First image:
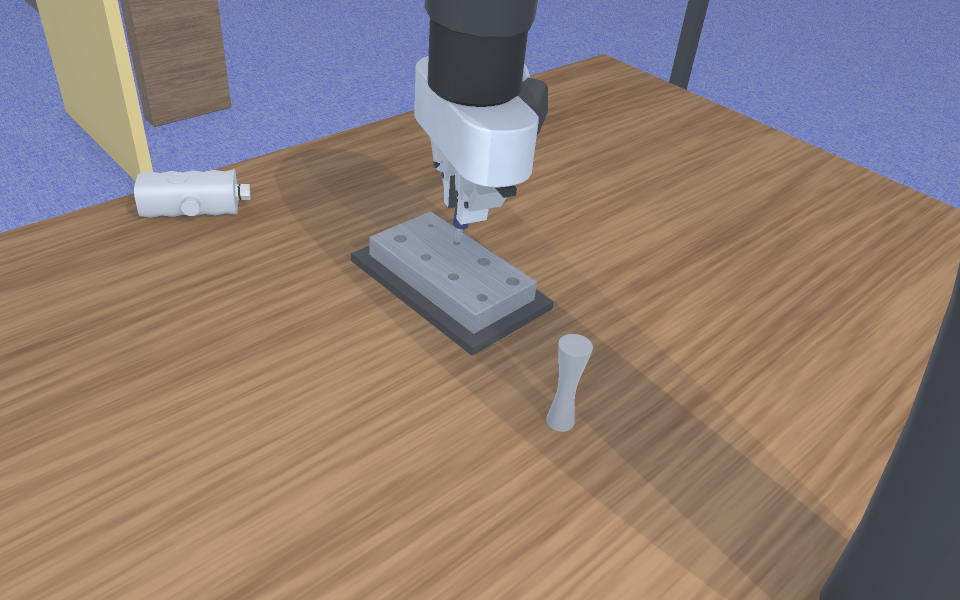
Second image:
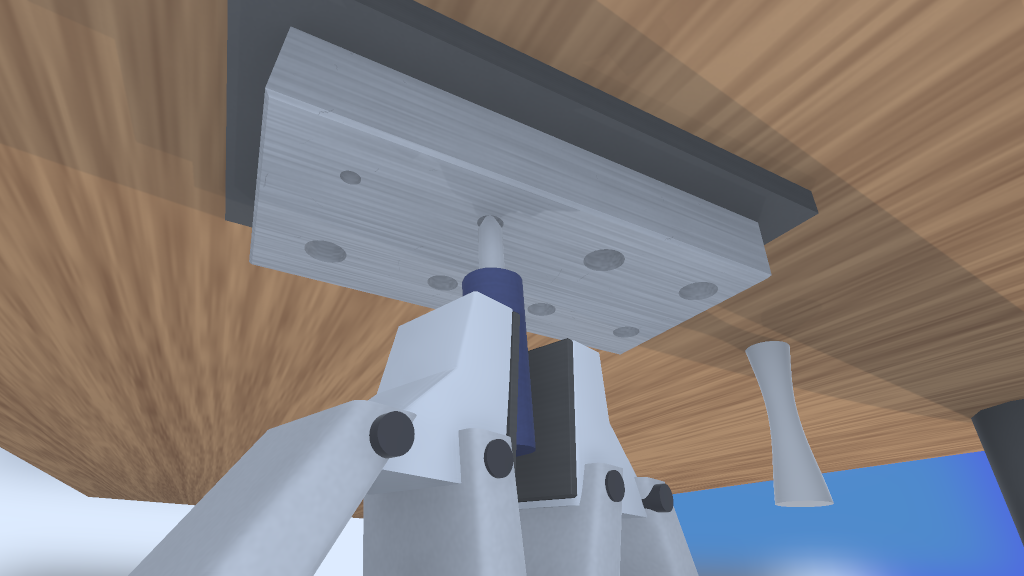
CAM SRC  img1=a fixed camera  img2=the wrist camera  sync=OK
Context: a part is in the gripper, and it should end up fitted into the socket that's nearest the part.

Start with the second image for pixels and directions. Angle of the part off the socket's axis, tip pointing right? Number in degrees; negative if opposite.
-5

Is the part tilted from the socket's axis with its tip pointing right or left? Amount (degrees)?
left, 5°

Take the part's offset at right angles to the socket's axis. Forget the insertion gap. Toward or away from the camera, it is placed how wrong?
Too much toward the camera

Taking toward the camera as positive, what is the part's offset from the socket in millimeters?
1.9 mm
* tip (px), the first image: (457, 241)
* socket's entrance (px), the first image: (456, 243)
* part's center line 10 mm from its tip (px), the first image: (459, 230)
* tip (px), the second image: (489, 218)
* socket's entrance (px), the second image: (490, 223)
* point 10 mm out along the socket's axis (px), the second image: (487, 264)
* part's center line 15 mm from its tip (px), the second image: (492, 283)
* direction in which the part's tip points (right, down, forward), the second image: [-0.06, -0.87, 0.50]
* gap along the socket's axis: 0.2 mm
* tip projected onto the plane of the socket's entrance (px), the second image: (489, 217)
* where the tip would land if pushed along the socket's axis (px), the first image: (457, 241)

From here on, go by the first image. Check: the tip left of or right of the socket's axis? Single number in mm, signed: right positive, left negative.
0.6

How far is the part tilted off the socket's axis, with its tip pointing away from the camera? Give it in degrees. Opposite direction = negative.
2
